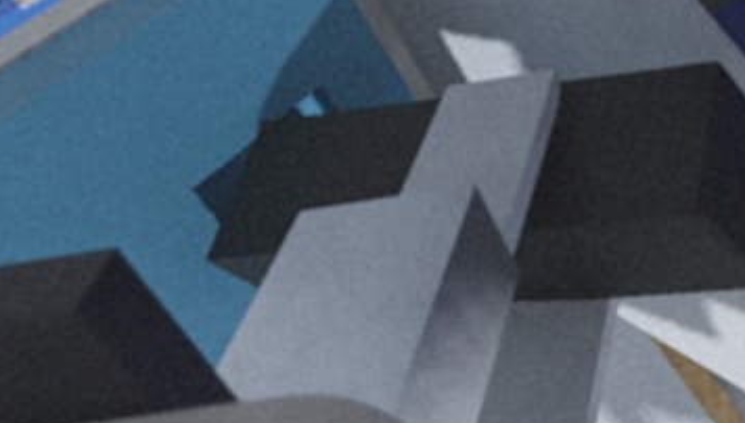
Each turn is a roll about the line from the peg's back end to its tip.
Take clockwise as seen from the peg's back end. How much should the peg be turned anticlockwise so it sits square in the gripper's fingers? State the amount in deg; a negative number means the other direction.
-20

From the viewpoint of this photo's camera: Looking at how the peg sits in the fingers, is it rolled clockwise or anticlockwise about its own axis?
anticlockwise

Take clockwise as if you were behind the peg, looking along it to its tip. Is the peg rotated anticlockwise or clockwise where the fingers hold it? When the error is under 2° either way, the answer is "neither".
anticlockwise

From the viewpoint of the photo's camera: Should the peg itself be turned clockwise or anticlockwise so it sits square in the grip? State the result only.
clockwise
